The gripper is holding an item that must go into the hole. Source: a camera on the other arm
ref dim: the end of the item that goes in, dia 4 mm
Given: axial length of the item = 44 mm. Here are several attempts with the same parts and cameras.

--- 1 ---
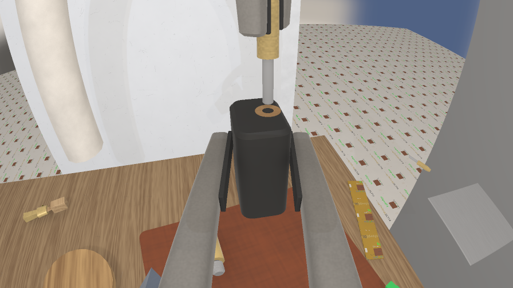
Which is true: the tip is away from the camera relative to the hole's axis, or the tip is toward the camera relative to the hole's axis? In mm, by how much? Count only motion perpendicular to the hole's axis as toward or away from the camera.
0 mm
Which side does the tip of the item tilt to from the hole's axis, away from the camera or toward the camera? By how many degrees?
0.0°
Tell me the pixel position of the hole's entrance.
(267, 110)
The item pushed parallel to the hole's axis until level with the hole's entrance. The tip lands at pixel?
(267, 110)
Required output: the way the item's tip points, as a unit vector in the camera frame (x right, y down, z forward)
[0.01, 0.83, 0.56]

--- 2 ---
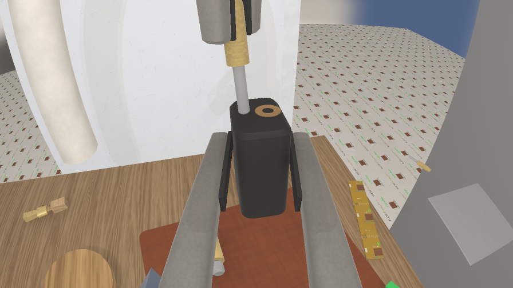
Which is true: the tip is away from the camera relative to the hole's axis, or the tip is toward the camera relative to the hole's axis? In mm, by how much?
Toward, 6 mm
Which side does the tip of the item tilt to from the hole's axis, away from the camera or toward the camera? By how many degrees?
Toward, 2.5°
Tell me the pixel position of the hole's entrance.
(267, 110)
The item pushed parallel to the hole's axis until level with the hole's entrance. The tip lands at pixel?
(244, 118)
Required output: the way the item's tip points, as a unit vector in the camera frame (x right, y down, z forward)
[0.09, 0.85, 0.52]

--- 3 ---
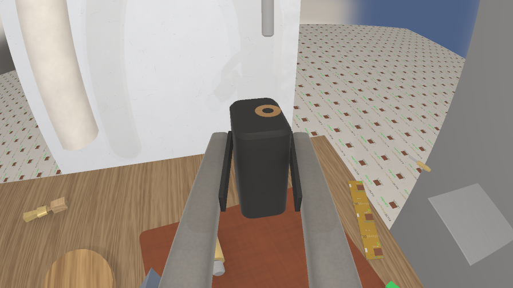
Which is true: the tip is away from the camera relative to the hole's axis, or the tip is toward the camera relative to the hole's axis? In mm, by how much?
0 mm
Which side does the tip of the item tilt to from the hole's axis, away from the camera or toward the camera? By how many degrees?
Toward, 0.1°
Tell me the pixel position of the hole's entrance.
(267, 110)
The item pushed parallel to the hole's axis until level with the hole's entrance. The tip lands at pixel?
(267, 110)
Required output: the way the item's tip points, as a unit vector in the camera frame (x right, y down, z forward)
[0.01, 0.83, 0.56]
